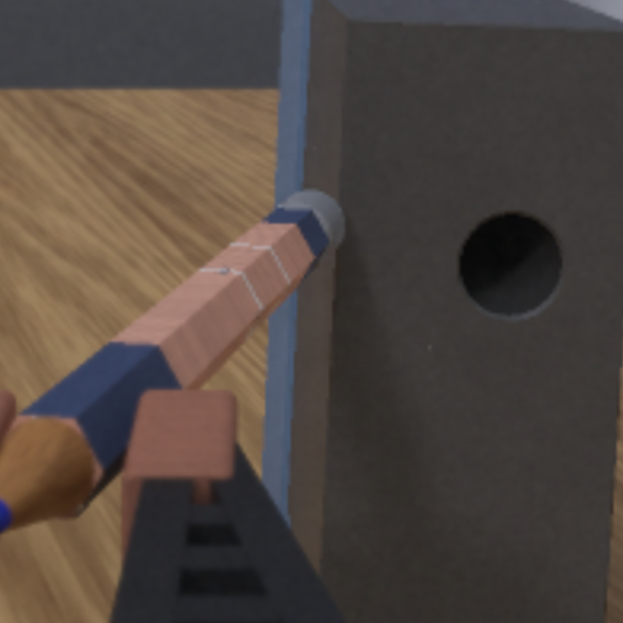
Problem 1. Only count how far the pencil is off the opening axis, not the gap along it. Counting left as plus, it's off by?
24.1 mm

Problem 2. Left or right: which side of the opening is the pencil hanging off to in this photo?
left

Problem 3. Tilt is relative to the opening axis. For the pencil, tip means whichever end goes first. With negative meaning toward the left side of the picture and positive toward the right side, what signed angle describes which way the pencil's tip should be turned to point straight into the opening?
-16°

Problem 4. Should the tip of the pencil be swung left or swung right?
It should be swung left.

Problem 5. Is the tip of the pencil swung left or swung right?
It's swung right.

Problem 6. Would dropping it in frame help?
Yes

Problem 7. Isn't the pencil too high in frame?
Yes

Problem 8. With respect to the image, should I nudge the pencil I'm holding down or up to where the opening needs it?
down
